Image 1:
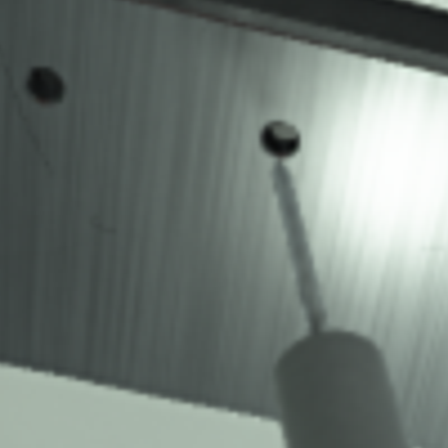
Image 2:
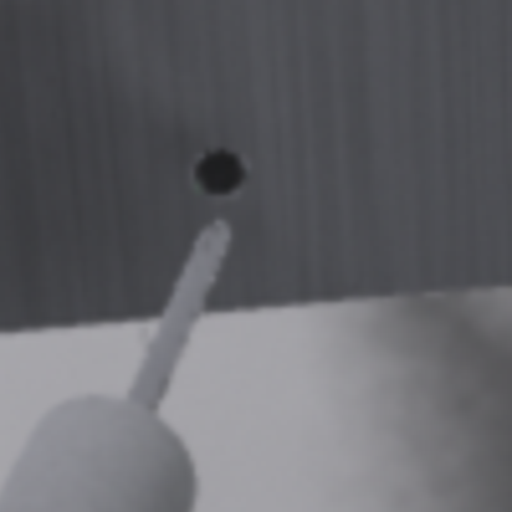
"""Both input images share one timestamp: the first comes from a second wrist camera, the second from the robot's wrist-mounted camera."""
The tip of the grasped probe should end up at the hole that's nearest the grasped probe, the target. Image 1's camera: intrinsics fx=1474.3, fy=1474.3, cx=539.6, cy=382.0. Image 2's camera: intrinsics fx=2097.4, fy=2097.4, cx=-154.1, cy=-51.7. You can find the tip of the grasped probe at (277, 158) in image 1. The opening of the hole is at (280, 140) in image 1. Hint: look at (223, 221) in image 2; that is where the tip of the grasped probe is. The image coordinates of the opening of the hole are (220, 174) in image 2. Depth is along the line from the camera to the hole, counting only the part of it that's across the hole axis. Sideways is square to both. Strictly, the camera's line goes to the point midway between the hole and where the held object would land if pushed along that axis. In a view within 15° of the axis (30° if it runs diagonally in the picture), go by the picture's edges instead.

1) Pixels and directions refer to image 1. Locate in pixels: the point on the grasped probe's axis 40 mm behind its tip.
(335, 397)
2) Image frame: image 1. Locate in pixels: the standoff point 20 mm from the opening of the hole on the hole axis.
(247, 223)
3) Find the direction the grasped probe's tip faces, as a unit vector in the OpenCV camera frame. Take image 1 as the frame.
[-0.26, -0.65, 0.72]
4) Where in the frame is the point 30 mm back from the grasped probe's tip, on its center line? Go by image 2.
(135, 417)
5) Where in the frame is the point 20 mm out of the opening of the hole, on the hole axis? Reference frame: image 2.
(258, 301)
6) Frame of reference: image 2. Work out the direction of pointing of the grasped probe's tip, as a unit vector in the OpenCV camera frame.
[0.34, -0.29, 0.89]
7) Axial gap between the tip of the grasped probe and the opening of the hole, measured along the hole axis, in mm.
6.2 mm
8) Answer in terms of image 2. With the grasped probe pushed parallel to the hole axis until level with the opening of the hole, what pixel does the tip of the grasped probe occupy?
(213, 184)
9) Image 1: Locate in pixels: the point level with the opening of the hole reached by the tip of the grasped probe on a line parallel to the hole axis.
(286, 134)
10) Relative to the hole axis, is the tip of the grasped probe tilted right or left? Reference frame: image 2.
right
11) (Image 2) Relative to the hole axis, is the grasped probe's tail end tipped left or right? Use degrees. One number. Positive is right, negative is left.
-17
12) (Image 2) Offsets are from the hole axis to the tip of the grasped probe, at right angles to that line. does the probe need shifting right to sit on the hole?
yes
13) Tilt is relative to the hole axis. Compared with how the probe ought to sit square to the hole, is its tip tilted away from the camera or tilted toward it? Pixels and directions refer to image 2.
Away from the camera
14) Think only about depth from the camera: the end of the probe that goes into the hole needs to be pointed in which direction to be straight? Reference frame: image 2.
Toward the camera
